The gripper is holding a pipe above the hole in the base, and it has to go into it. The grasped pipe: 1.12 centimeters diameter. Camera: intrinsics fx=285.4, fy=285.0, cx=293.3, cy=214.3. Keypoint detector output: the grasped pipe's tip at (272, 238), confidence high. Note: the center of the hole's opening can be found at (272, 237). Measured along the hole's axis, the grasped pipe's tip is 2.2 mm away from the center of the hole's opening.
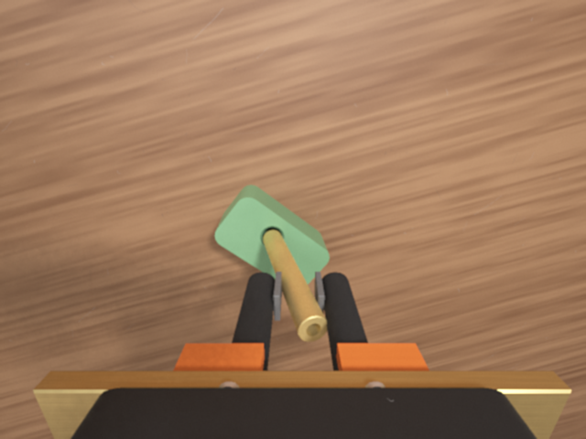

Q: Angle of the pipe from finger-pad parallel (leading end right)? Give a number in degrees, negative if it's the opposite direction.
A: -15
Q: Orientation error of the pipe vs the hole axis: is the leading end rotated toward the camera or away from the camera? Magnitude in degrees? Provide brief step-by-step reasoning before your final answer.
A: Leading end at (272, 238)
50 mm back along its center line: (294, 287)
If it were straight, that would be at (273, 288)
The difference has a component of 0.3 px away from the camera
At about 1.96 px/mm, that's 0.3 / 1.96 = 0.2 mm
Its back end leans asin(0.2 / 50) = 0° that way
Answer: 0°
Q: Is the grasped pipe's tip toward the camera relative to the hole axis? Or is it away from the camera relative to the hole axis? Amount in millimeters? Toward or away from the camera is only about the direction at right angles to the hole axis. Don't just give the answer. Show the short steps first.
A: Leading end at (272, 238), hole at (272, 237)
Gap along the axis ≈ 2.2 mm
Pushed straight in, it lands at (272, 237)
Its miss has a component of 0.1 px away from the camera
Scale that way ≈ 1.51 px/mm
Offset = 0.1 / 1.51 = 0.1 mm
Answer: away, 0.1 mm
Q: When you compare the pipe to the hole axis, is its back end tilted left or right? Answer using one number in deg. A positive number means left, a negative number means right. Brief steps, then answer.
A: Leading end at (272, 238)
50 mm back along its center line: (294, 287)
If it were straight, that would be at (273, 288)
The difference has a component of 21.0 px right
At about 2.32 px/mm, that's 21.0 / 2.32 = 9.1 mm
Its back end leans asin(9.1 / 50) = 10° that way, so its leading end points left
Answer: -10
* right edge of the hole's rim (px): (282, 236)
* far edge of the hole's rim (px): (272, 245)
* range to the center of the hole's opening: 17.2 cm
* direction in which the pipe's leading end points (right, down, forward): [-0.26, -0.35, 0.90]
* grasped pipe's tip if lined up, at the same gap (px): (272, 238)
